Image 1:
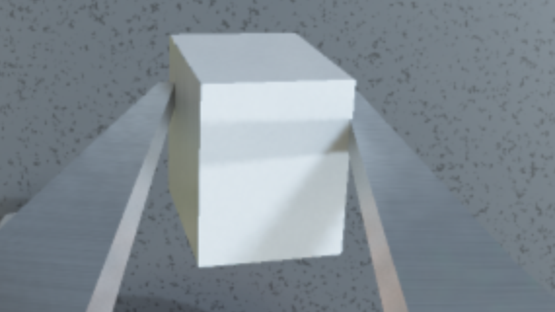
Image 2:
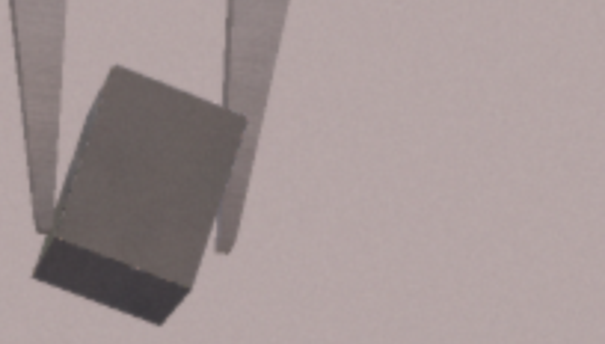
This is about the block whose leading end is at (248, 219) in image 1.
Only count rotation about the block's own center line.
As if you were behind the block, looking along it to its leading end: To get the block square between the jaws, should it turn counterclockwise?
no
